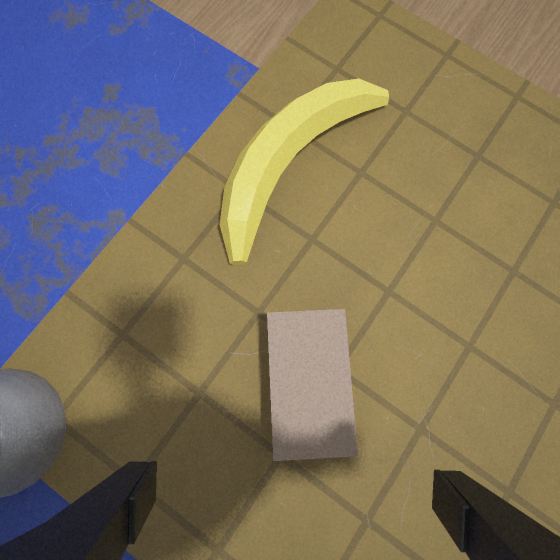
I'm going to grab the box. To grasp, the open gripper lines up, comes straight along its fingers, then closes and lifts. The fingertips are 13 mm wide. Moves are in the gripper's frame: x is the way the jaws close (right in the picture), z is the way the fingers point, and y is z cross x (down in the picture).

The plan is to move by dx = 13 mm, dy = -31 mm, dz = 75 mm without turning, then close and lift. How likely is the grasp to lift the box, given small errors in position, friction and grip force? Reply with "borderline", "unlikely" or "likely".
unlikely

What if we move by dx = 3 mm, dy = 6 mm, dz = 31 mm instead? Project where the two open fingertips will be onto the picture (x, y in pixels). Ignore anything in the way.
(186, 453) and (407, 460)

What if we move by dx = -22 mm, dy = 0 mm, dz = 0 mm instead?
(88, 478) and (365, 486)
